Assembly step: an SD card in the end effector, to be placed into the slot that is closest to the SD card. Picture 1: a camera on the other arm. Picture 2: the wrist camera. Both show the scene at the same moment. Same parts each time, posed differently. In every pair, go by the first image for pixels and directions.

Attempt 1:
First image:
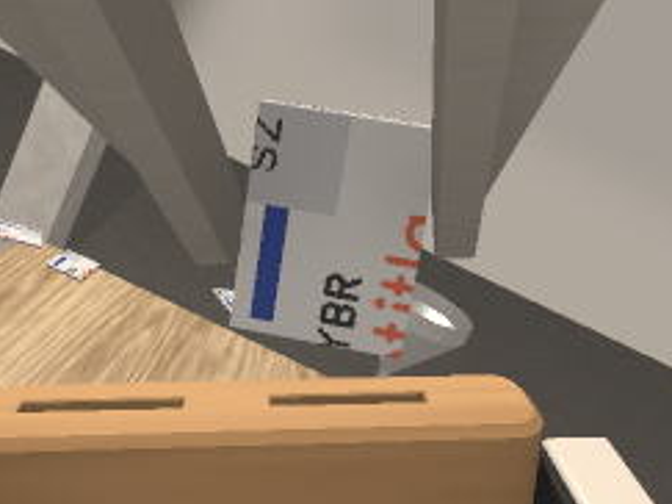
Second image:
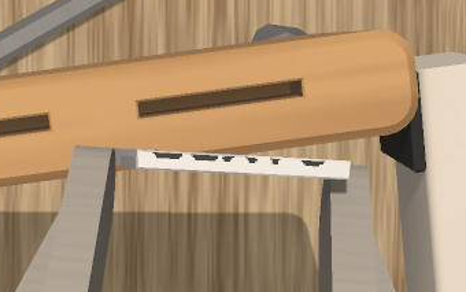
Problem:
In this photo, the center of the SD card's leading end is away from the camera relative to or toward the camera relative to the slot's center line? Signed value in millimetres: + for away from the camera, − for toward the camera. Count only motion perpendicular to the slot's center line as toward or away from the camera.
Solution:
-8
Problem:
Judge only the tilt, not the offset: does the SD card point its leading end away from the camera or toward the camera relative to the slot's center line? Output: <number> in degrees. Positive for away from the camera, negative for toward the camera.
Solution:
-5
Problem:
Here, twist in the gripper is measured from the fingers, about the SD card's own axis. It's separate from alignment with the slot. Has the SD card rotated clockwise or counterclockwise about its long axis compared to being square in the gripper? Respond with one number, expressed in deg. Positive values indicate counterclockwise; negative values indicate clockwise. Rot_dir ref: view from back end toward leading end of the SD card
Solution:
+1
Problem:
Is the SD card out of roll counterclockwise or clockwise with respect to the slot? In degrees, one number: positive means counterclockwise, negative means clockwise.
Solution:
-11
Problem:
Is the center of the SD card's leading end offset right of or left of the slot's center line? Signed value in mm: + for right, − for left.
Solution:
-5

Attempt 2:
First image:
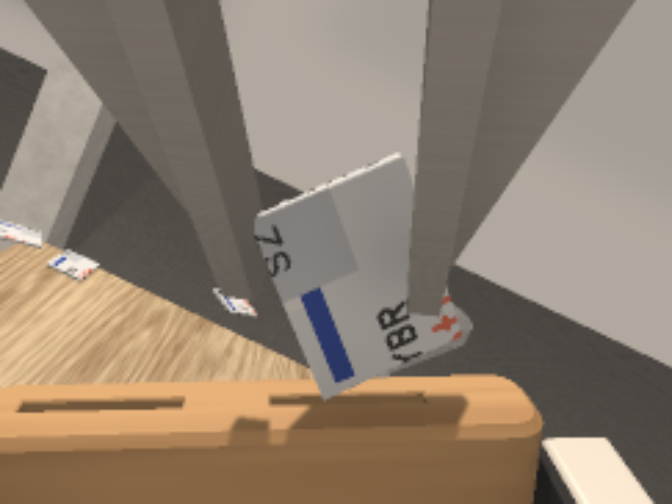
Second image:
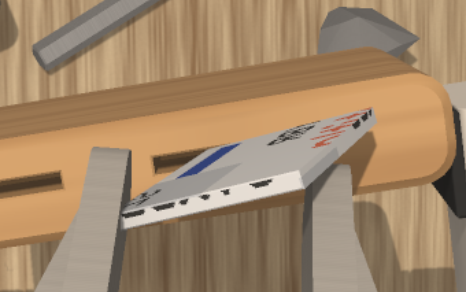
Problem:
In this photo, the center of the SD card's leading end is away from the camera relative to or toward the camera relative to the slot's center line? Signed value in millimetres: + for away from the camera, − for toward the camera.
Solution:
+3
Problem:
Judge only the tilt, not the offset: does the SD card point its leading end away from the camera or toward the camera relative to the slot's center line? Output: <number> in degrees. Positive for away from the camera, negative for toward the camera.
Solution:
+7
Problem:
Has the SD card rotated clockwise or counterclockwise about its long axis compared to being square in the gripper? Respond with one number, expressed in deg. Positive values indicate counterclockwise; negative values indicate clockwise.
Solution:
+23
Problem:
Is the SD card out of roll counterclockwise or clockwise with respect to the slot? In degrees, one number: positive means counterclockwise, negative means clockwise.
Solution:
+9
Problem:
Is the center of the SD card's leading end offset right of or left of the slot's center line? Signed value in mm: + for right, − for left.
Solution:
+7

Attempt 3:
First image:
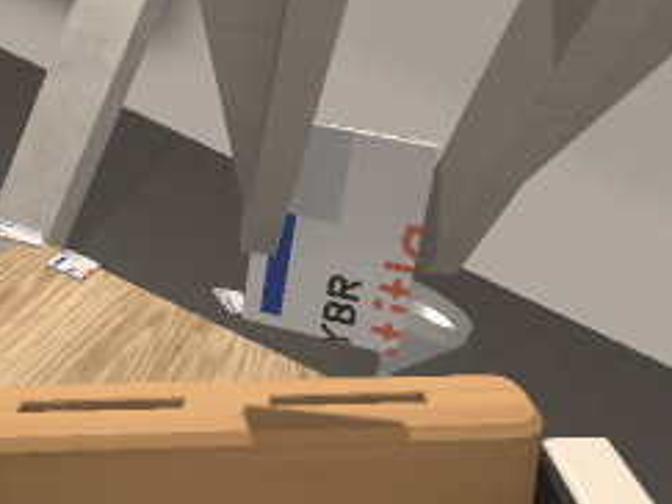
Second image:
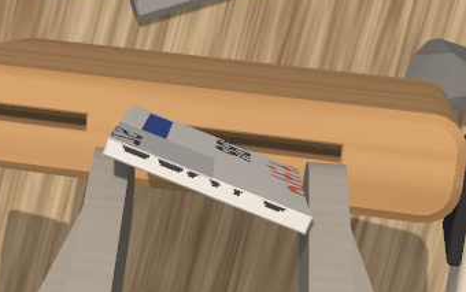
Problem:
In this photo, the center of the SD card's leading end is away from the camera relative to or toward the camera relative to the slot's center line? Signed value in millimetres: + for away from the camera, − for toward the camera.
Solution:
0
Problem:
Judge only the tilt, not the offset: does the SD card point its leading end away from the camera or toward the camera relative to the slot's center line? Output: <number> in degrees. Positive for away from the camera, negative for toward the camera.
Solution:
-1
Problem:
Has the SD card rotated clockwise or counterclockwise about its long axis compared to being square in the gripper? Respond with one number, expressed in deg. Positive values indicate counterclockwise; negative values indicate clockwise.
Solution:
-18
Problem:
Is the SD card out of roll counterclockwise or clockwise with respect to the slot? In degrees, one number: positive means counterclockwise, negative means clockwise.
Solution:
-16
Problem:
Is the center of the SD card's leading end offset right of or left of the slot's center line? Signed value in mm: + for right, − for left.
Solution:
-5

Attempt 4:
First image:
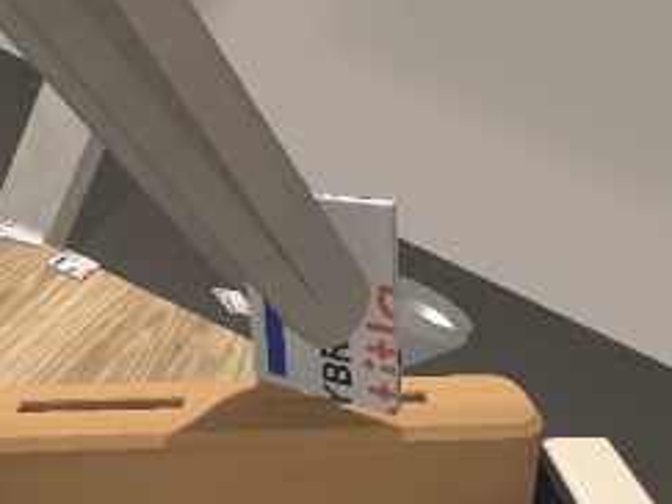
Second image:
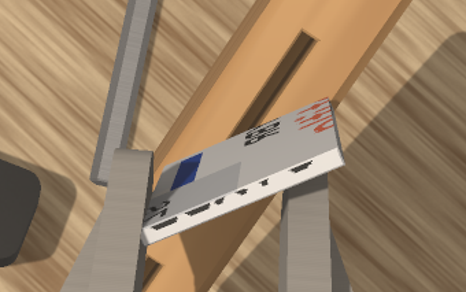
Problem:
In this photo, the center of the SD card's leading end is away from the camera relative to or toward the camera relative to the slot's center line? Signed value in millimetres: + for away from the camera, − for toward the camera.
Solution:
-1
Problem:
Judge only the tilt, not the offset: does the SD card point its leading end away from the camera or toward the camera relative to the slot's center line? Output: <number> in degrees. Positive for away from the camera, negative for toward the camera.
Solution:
+1
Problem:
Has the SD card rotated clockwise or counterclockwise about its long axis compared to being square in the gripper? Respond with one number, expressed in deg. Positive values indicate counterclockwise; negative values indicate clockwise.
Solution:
+28
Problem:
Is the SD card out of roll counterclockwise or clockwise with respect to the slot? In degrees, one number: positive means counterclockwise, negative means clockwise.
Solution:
-32
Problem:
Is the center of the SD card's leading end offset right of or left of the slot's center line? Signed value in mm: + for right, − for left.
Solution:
-4
